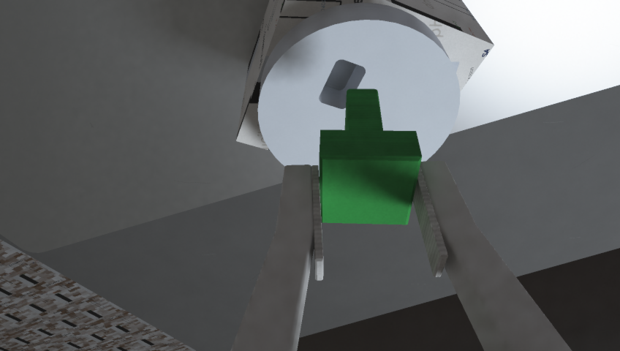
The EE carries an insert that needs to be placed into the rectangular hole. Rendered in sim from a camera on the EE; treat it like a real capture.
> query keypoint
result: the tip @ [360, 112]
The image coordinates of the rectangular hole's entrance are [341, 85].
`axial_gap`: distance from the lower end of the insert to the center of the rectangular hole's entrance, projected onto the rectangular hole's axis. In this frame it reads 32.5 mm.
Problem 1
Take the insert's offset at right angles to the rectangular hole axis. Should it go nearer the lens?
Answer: No

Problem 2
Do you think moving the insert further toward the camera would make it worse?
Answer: Yes

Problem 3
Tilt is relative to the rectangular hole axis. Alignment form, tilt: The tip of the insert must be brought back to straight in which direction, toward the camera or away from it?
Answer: The tip must be brought back 2° toward the camera.

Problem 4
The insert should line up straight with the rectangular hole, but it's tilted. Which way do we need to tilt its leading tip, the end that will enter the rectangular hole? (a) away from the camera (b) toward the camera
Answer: b

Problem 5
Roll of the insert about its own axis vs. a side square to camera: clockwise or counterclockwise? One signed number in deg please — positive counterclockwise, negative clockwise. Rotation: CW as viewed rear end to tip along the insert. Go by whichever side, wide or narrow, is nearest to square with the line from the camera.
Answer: -7
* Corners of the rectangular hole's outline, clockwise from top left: [337, 57], [368, 68], [345, 110], [316, 101]

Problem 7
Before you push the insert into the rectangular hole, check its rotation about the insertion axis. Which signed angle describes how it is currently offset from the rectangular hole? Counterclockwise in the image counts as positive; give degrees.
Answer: +23°

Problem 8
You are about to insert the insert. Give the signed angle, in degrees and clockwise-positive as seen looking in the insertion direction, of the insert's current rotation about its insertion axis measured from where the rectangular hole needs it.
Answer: -23°
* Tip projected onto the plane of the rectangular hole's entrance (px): [352, 69]
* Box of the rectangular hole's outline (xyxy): [316, 57, 368, 110]

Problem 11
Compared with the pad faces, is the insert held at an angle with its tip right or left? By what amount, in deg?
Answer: Right, 4 deg

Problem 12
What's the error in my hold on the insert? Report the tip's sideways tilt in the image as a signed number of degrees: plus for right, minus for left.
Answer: 4°
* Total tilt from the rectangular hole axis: 4 deg
